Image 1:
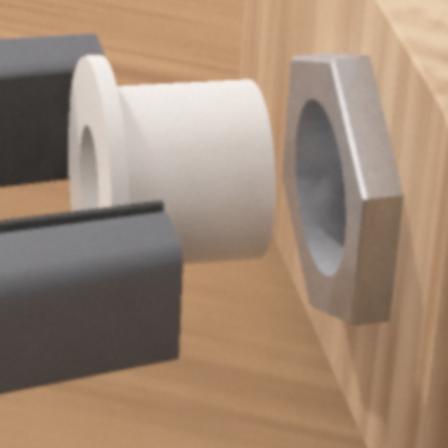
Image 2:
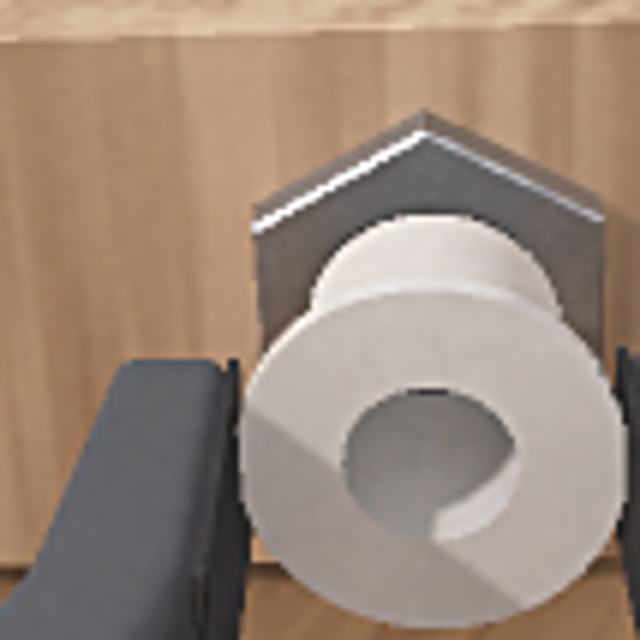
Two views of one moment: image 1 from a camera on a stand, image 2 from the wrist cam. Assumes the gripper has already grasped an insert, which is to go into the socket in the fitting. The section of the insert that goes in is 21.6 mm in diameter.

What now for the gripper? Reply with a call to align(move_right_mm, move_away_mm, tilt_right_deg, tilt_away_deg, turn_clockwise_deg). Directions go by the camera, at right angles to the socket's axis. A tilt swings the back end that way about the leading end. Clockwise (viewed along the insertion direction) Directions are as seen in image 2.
align(-0.3, 3.9, 2, 2, 0)
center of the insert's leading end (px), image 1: (253, 169)
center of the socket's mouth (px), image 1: (319, 187)
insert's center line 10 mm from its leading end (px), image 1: (172, 174)
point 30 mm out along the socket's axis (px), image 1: (78, 213)
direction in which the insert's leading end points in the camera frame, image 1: [0.95, -0.03, 0.30]
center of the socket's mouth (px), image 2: (430, 314)
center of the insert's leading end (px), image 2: (434, 328)
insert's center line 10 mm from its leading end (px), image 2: (432, 391)
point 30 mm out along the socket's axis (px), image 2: (435, 526)
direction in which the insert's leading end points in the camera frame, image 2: [0.06, -0.30, 0.95]
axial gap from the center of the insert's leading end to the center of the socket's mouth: 9 mm
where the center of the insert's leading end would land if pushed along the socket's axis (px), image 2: (432, 277)
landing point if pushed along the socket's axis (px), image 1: (322, 162)
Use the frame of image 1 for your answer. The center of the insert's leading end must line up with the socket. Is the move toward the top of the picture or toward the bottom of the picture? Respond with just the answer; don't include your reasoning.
down
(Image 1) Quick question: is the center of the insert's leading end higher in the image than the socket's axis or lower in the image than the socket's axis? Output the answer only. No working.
higher
